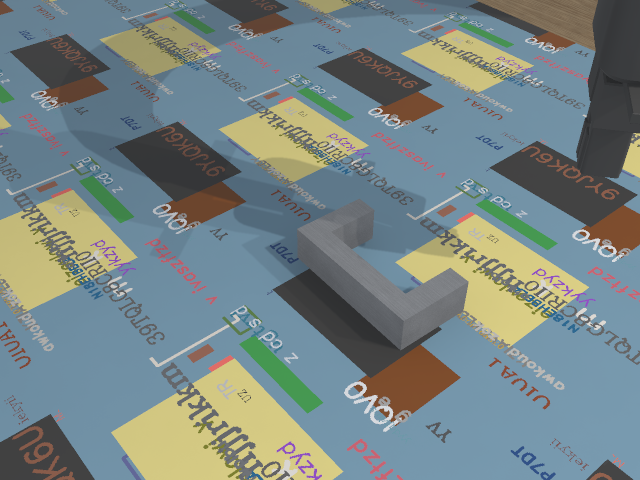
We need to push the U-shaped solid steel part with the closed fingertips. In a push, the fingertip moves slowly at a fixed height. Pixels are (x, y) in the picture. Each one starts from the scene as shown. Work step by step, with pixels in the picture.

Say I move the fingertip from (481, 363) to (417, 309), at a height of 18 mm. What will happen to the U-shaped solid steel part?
Center of mass: (369, 274)
The line of the push goes through the center of mass.
That leaves almost no lever to turn it.
Answer: It slides along with almost no turn.

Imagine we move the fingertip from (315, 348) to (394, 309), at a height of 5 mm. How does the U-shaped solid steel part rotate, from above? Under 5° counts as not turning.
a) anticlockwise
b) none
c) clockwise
Center of mass: (369, 274)
Looking along the push, its line passes 29 mm right of the center of mass.
Pushing on the right turns it counterclockwise.
Answer: a

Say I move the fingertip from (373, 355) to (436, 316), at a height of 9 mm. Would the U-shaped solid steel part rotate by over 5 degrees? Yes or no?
Center of mass: (369, 274)
Looking along the push, its line passes 54 mm right of the center of mass.
Pushing on the right turns it counterclockwise.
Answer: Yes

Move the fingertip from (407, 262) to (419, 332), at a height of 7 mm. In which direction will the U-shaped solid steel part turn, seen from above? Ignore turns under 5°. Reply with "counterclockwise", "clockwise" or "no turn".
Center of mass: (369, 274)
Looking along the push, its line passes 28 mm left of the center of mass.
Pushing on the left turns it clockwise.
Answer: clockwise

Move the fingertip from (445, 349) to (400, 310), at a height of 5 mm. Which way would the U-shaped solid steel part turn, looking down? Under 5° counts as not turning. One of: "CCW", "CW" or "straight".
Center of mass: (369, 274)
Looking along the push, its line passes 1 mm left of the center of mass.
That leaves almost no lever to turn it.
Answer: straight
